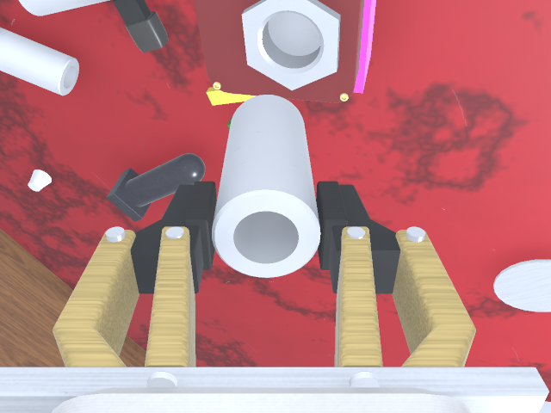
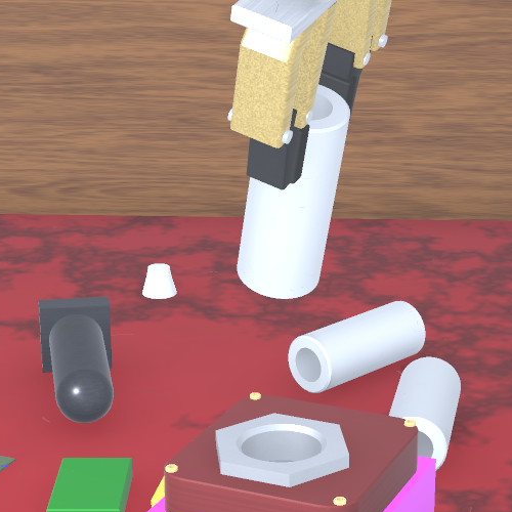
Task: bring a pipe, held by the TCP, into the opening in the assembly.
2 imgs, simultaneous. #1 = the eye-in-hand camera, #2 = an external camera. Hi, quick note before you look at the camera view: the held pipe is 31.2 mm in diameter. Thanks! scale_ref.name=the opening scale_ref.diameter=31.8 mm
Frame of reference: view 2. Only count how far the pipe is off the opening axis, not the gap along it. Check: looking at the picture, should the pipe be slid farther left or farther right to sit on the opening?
Farther right
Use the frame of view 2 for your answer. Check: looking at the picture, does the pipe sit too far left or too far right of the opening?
Too far left
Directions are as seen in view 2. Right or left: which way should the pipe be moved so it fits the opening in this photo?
right
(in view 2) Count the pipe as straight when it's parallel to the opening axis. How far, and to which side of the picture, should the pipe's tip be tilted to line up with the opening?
7.5° to the right
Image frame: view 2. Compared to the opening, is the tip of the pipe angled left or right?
Left.
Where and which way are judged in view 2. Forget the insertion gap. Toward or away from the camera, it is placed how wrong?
Too much toward the camera
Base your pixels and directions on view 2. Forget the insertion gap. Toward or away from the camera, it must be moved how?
Away from the camera
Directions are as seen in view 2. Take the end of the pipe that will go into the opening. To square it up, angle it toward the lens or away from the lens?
Toward the lens
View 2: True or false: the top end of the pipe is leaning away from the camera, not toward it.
False
